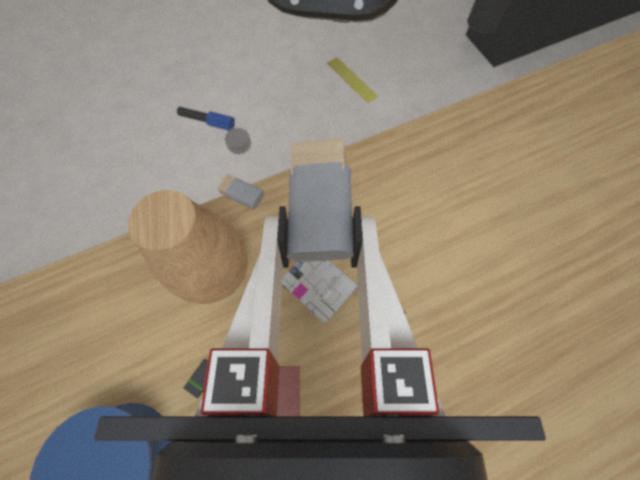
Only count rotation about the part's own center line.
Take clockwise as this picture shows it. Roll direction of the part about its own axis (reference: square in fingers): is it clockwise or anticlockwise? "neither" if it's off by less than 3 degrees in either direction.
anticlockwise
